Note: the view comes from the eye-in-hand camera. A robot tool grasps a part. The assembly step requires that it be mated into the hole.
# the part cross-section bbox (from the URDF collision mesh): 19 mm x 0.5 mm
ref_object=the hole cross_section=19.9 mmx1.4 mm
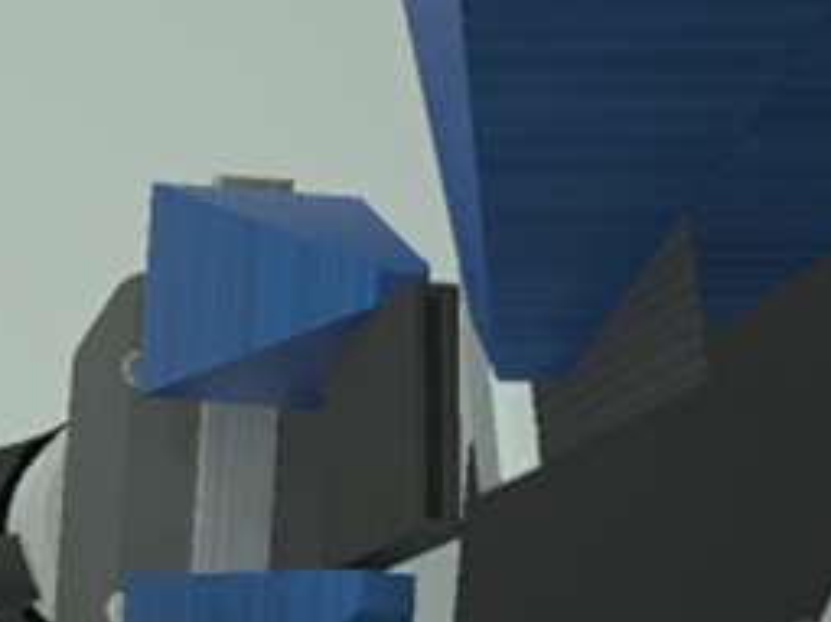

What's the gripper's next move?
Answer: Turn the part 5° clockwise, as seen from its back end. Then slide it straight in.
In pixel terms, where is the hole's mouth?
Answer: (436, 404)
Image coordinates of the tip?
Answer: (470, 379)
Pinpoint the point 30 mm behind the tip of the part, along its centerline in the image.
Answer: (682, 229)
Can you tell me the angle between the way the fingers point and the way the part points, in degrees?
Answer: 30°
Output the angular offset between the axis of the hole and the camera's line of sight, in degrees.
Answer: 27°
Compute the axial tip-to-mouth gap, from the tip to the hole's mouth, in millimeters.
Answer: 7.1 mm
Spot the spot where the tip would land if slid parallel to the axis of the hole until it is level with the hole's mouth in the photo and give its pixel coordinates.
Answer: (436, 403)
